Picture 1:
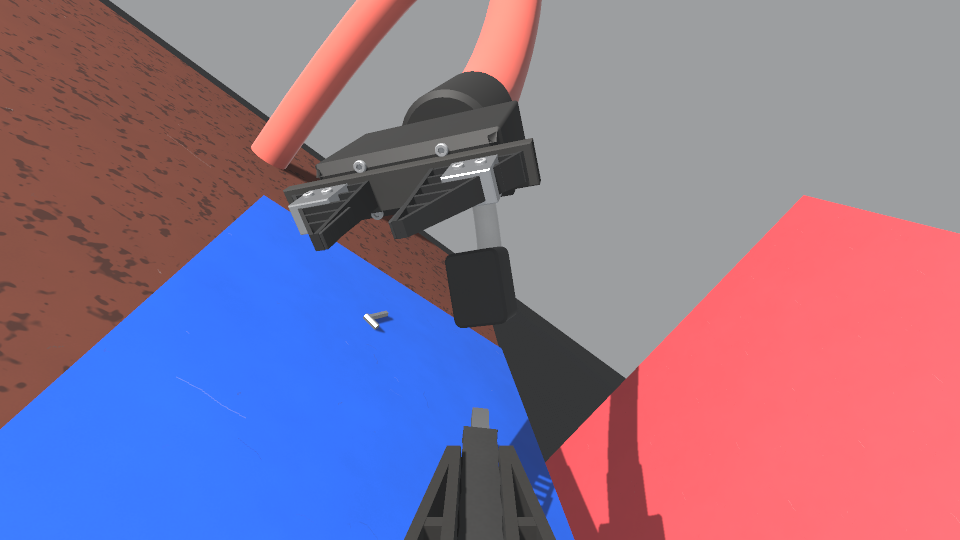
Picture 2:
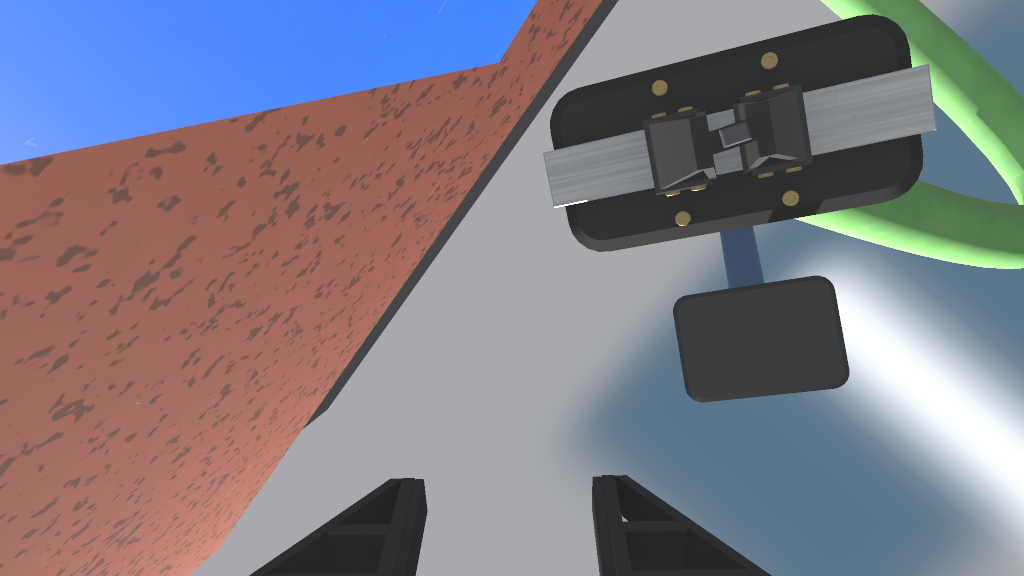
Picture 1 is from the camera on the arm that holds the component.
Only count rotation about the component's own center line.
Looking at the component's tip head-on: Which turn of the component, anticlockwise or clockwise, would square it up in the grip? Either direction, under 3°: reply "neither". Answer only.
clockwise
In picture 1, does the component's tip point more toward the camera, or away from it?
away
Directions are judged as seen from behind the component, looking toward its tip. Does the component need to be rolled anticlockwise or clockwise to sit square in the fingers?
anticlockwise
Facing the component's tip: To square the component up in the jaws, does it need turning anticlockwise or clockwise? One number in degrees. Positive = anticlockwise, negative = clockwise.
-7
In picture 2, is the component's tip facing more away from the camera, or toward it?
toward
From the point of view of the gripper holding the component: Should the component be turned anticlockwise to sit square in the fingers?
yes
